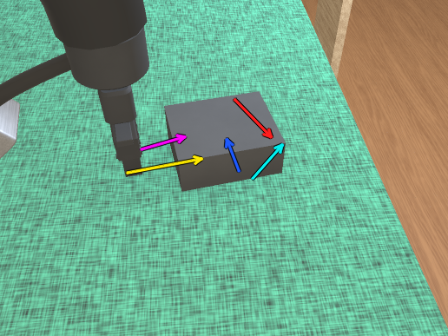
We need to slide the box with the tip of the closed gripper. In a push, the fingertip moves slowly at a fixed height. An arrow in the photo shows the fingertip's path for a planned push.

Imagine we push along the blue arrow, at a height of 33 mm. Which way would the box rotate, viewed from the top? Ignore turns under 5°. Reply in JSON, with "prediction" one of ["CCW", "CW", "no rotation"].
{"prediction": "no rotation"}
